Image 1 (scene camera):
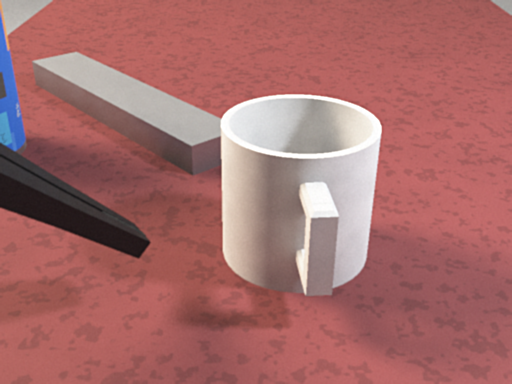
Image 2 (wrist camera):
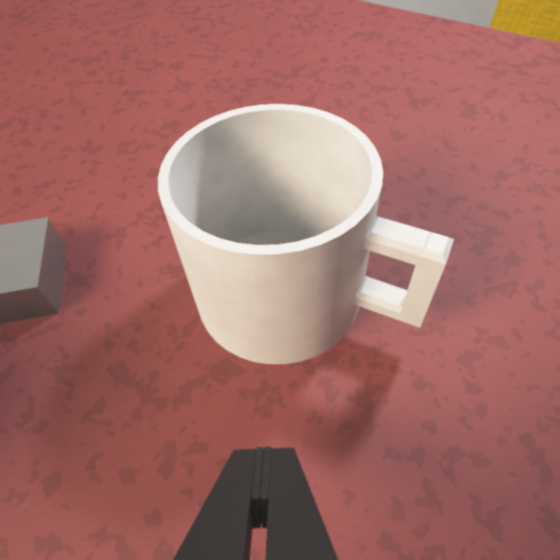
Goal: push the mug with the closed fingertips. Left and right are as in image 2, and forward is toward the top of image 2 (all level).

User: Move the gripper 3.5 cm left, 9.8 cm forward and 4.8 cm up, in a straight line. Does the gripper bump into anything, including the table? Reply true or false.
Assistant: true

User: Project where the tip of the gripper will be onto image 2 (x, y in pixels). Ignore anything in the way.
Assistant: (164, 143)

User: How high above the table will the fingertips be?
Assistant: 8.0 cm

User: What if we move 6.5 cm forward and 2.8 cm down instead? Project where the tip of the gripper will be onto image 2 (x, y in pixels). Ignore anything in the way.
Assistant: (271, 327)

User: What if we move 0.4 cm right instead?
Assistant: (277, 459)

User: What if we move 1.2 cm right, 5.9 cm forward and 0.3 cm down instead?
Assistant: (299, 307)

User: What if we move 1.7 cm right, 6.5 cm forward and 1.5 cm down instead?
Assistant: (308, 310)

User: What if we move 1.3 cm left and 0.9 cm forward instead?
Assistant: (225, 432)

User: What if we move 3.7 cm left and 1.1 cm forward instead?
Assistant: (154, 426)

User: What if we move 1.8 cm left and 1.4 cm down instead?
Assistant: (215, 471)
